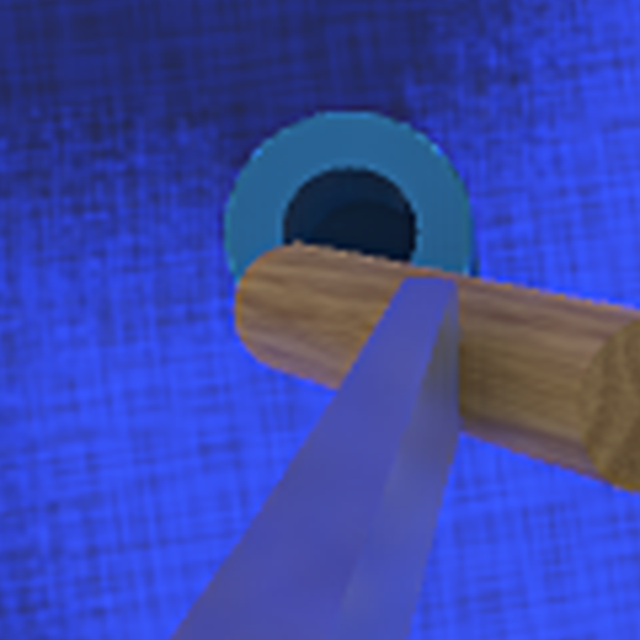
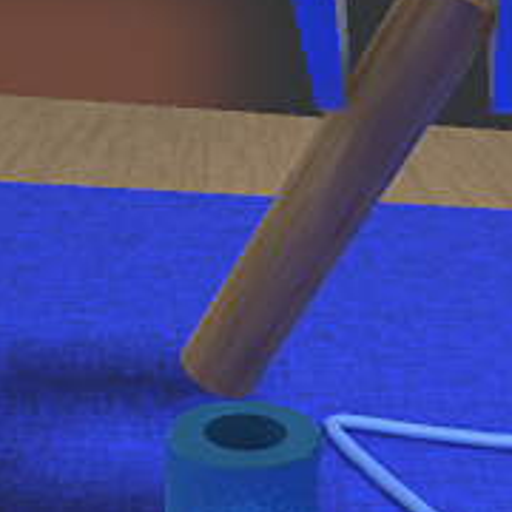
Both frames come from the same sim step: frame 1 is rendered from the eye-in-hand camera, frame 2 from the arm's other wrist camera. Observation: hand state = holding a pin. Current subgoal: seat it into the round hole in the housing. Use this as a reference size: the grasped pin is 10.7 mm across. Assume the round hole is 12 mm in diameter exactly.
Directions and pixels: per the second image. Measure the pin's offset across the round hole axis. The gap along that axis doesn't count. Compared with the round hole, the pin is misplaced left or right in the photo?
Left
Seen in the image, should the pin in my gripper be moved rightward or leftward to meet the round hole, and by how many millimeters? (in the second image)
Rightward, 4.2 mm
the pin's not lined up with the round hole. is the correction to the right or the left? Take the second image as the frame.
to the right
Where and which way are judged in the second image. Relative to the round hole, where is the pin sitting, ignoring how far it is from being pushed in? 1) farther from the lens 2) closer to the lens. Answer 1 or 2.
2
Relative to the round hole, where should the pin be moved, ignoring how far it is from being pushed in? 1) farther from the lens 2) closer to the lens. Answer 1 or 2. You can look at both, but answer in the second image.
1
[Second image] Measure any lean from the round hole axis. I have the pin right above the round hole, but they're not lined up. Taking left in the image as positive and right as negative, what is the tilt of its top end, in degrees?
-25°
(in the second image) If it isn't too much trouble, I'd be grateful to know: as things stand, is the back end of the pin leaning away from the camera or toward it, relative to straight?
Toward
